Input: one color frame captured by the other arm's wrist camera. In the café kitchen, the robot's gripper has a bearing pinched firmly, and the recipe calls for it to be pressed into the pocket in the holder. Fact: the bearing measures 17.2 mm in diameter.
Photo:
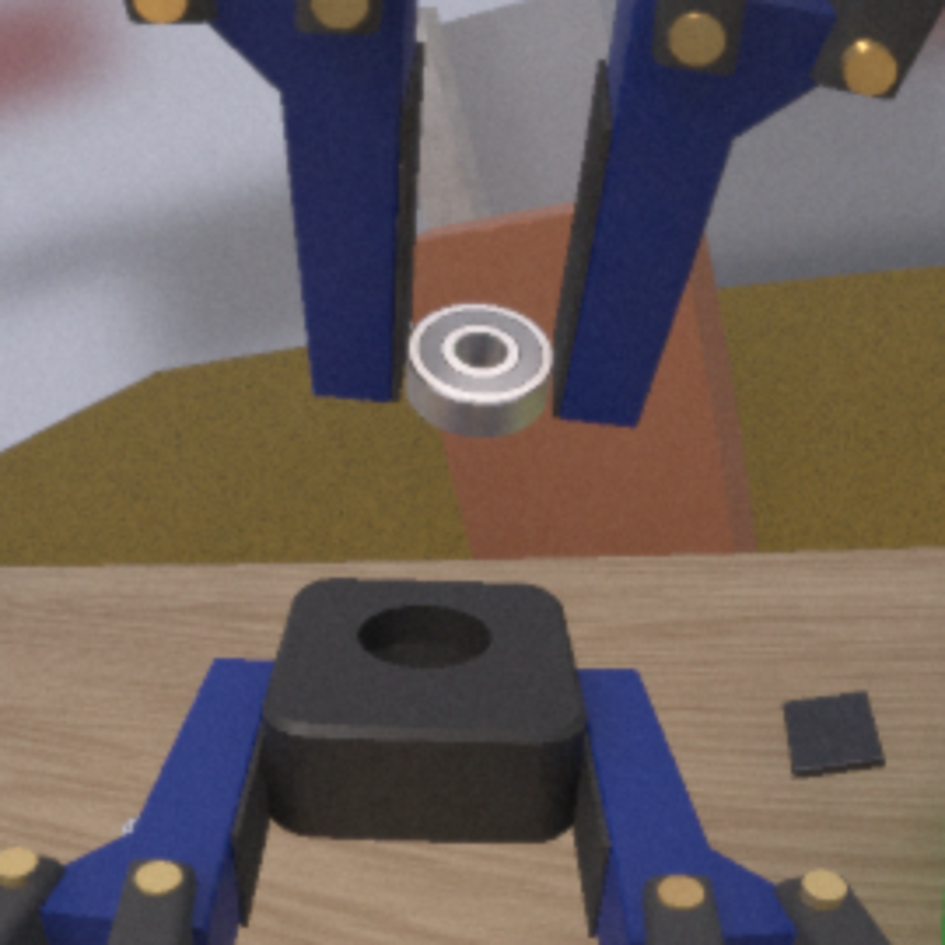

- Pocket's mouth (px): (424, 635)
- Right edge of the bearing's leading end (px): (547, 390)
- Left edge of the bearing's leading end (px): (405, 381)
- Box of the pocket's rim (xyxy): [357, 605, 491, 668]
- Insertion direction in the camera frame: [-0.02, 0.93, 0.37]
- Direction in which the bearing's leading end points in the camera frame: [-0.04, 0.62, 0.78]
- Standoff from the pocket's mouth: 0.0341 m
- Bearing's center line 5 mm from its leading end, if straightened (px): (478, 345)
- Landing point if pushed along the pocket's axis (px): (466, 637)
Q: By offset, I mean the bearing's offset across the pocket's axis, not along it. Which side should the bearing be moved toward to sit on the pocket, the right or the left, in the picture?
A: left
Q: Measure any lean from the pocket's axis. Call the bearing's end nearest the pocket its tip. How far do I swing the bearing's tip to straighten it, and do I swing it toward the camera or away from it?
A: 30°, toward the camera
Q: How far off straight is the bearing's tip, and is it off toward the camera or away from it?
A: 30°, away from the camera
